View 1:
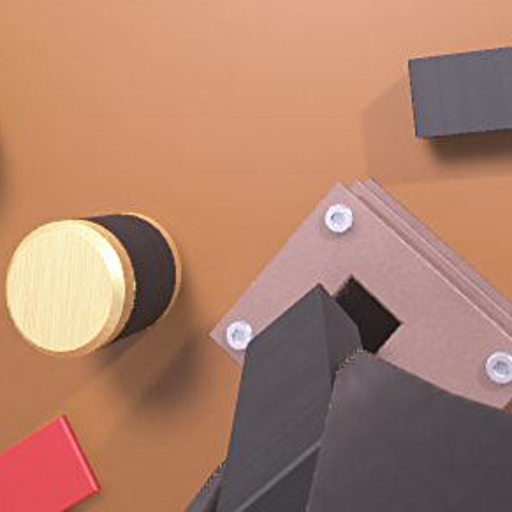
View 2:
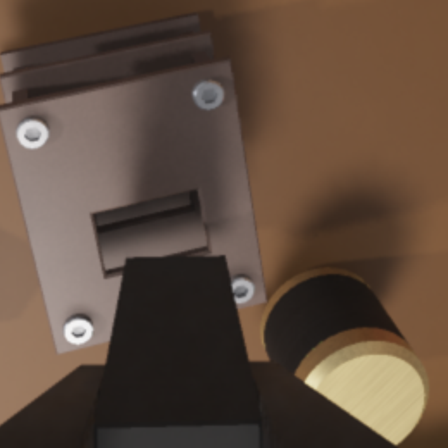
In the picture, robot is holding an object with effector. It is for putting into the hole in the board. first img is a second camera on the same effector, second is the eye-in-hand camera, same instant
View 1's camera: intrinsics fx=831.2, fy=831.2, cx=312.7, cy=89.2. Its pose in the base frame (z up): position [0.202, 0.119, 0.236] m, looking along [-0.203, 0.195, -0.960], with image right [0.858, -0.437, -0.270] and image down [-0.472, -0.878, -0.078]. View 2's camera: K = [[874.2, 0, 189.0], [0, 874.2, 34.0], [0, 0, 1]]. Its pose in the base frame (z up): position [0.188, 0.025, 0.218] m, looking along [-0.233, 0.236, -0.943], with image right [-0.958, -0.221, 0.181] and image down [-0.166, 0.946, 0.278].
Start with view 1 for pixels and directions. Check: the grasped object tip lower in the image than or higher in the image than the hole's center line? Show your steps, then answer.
Tip at [302, 334], hole at [343, 337]
Gap along the axis ≈ 10.3 mm
Pushed straight in, it lands at [316, 324]
Its miss has a component of 12.0 px toward the top of the picture
Scale that way ≈ 4.9 px/mm
Offset = 12.0 / 4.9 = 2.4 mm
=> higher
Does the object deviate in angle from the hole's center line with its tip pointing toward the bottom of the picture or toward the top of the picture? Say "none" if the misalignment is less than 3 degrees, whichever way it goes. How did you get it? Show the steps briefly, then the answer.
Tip at [302, 334]
50 mm back along its center line: [304, 448]
If it were straight, that would be at [201, 407]
The difference has a component of 37.9 px toward the bottom of the picture
At about 7.44 px/mm, that's 37.9 / 7.44 = 5.1 mm
Its tail end leans asin(5.1 / 50) = 6° that way, so its tip points toward the top of the picture
=> up
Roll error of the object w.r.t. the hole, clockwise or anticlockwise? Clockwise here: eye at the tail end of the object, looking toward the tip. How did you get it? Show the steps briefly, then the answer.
Across its tip, its midline runs from [267, 363] to [336, 305]
Matched to the hole, that would run from [273, 368] to [331, 299]
So it's rolled about 10° clockwise
=> clockwise
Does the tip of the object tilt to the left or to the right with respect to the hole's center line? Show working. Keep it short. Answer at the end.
Tip at [302, 334]
50 mm back along its center line: [304, 448]
If it were straight, that would be at [201, 407]
The difference has a component of 98.6 px to the right
At about 6.85 px/mm, that's 98.6 / 6.85 = 14.4 mm
Its tail end leans asin(14.4 / 50) = 17° that way, so its tip points to the left
=> left
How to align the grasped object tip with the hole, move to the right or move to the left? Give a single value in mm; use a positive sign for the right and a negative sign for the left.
5.9
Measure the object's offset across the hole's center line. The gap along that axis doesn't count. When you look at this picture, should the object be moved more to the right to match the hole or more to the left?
right
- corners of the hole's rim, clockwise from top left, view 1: [351, 276], [401, 324], [336, 399], [287, 350]
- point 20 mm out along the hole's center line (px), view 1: [318, 360]
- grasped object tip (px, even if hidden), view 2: [176, 286]
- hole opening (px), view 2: [152, 233]
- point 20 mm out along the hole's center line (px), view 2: [168, 290]
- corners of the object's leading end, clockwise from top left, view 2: [128, 258], [223, 256], [223, 313], [129, 315]
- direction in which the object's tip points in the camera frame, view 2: [-0.02, -0.02, 1.00]
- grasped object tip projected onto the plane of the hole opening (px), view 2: [167, 257]
